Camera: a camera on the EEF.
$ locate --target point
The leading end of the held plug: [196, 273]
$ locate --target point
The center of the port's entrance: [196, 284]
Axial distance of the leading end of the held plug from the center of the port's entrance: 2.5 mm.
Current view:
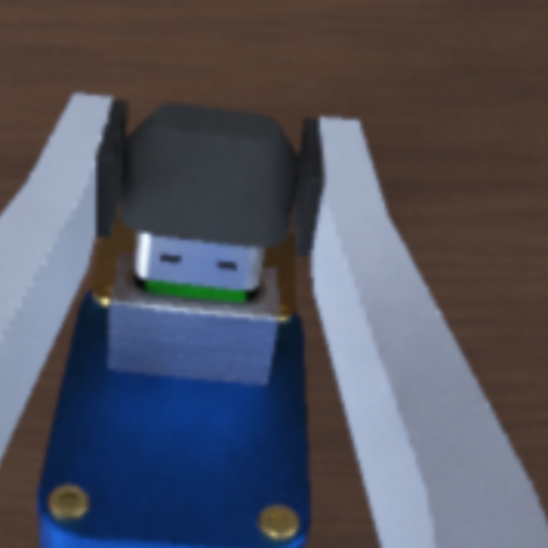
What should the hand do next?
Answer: It's lined up and straight, so push it straight in.

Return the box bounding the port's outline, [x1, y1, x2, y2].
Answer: [133, 266, 259, 302]

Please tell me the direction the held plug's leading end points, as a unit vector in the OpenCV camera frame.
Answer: [-0.14, 0.87, 0.47]

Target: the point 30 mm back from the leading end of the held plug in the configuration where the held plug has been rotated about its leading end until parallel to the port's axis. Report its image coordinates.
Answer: [211, 124]

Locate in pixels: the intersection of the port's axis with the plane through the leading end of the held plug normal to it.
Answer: [197, 273]

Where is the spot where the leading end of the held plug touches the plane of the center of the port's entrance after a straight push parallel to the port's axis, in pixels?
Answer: [195, 284]
